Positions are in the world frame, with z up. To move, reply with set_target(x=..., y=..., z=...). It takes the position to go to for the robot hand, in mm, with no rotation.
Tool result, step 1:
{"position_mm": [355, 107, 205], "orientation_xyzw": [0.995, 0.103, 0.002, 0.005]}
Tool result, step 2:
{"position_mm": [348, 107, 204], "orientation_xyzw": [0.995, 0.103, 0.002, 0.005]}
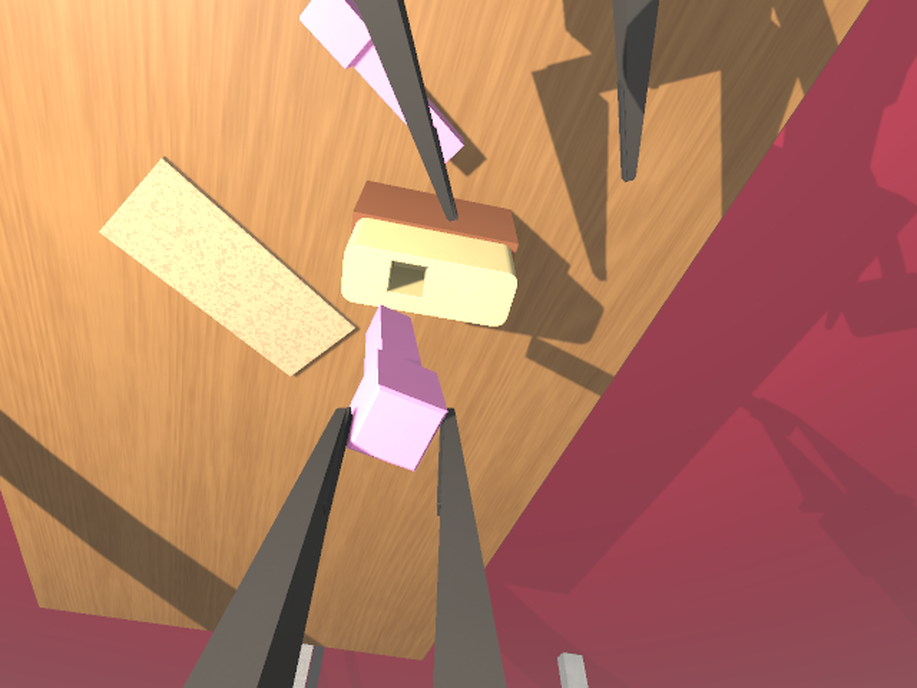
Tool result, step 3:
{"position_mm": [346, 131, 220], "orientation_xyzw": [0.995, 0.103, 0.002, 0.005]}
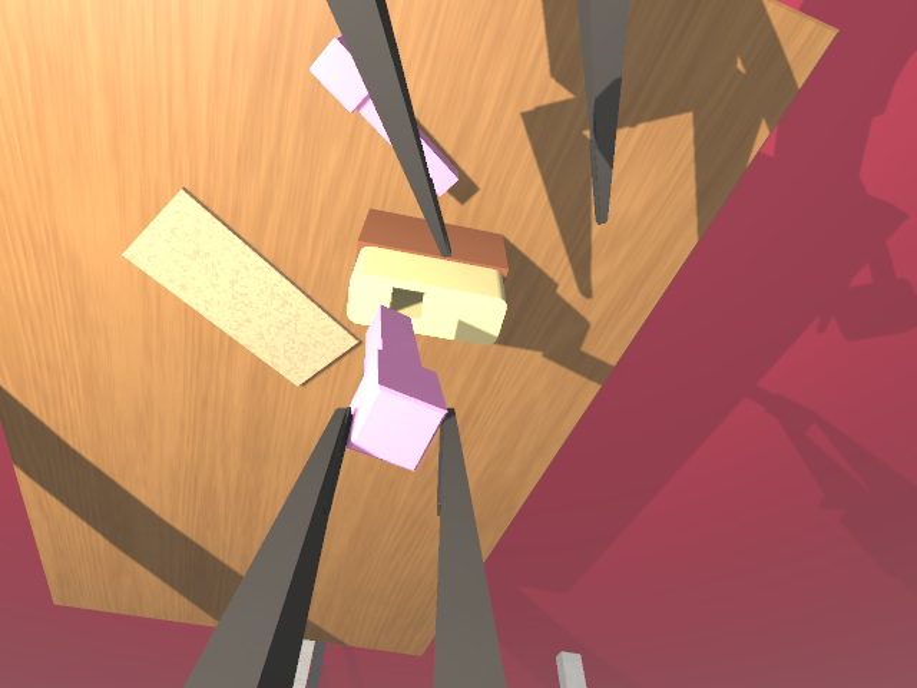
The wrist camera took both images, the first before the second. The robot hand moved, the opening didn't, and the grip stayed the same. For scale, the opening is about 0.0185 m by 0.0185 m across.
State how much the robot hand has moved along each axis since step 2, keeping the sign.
[-2, 24, 16]
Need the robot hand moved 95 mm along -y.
set_target(x=346, y=36, z=220)
